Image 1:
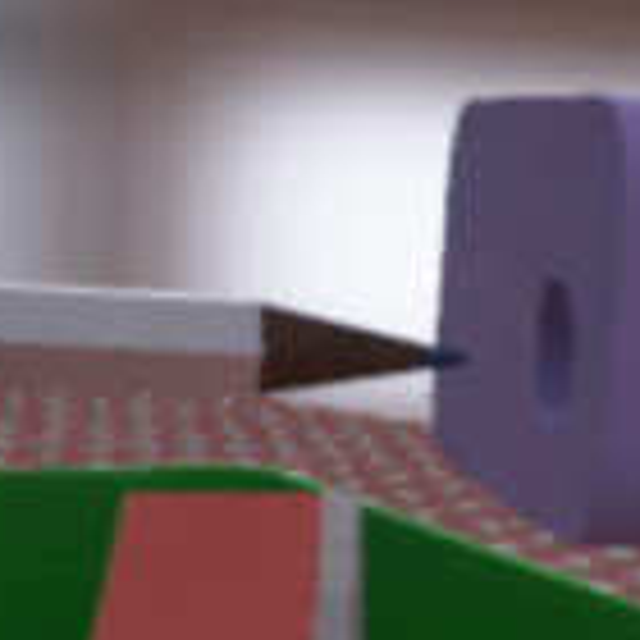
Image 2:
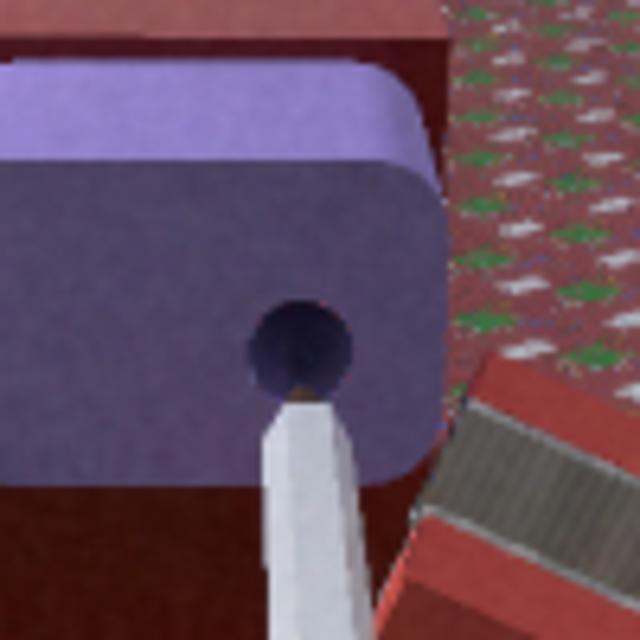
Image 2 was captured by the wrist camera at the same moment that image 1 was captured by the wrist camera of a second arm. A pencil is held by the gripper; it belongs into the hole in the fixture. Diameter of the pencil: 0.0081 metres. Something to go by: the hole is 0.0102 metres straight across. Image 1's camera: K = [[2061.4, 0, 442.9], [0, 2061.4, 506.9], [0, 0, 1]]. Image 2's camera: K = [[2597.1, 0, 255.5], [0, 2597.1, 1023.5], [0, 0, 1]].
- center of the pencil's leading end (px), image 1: [467, 359]
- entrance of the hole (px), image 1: [551, 350]
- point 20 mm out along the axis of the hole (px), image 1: [286, 337]
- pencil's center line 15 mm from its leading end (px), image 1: [266, 349]
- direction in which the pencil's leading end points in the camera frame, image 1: [0.97, 0.03, 0.24]
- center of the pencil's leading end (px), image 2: [301, 384]
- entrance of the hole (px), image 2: [300, 354]
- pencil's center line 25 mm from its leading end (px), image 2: [309, 475]
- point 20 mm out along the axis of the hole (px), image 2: [305, 422]
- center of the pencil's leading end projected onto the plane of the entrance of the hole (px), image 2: [300, 363]
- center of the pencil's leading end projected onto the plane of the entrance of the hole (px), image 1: [550, 363]
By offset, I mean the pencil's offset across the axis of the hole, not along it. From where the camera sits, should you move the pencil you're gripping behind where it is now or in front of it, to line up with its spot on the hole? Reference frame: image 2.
In front
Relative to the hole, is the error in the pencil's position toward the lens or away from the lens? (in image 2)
Away from the lens
